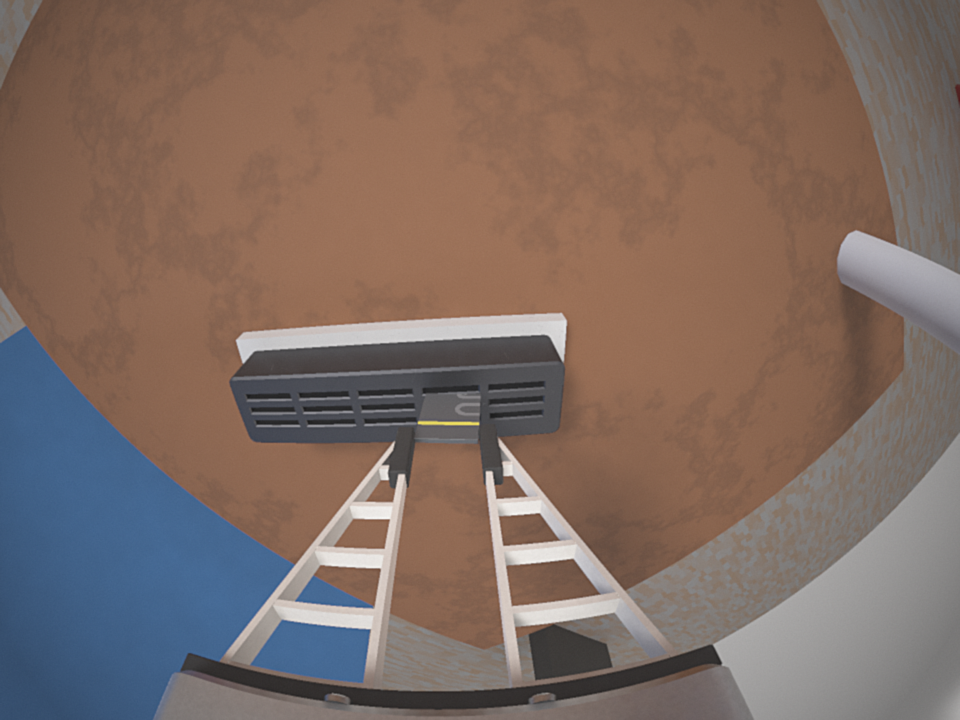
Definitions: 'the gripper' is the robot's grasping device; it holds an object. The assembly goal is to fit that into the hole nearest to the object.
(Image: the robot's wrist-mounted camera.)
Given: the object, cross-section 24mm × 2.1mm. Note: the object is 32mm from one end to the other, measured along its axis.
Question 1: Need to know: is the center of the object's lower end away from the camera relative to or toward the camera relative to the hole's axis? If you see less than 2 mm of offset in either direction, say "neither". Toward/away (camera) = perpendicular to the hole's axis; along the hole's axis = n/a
neither

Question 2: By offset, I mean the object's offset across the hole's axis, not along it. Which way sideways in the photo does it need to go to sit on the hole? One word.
left

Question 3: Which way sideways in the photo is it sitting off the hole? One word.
right

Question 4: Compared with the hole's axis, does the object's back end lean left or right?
Left

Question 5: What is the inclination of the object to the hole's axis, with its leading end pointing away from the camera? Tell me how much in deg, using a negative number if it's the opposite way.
1

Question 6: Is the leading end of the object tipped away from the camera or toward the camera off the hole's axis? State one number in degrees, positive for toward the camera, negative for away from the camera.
-1
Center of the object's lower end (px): (453, 395)
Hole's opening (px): (450, 390)
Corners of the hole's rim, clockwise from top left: (422, 389), (478, 386), (478, 391), (423, 394)
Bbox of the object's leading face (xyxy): [426, 393, 480, 397]
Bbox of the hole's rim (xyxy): [422, 386, 478, 394]
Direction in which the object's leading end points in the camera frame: [0.04, -0.44, 0.90]
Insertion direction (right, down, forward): [-0.06, -0.45, 0.89]

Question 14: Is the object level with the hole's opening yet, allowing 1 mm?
No
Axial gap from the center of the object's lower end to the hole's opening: 3.8 mm
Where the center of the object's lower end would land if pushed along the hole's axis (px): (453, 390)
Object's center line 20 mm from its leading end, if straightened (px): (453, 423)
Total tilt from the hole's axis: 5°
